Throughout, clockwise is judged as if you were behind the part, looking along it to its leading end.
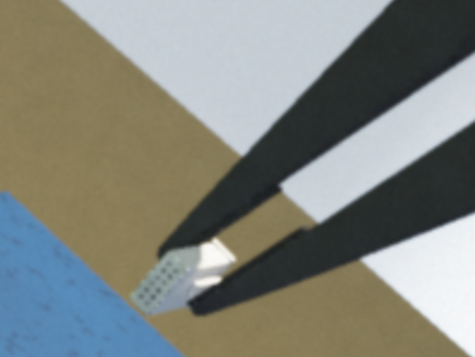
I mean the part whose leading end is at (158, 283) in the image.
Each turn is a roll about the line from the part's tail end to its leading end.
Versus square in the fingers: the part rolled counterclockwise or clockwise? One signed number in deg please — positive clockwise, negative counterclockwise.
14
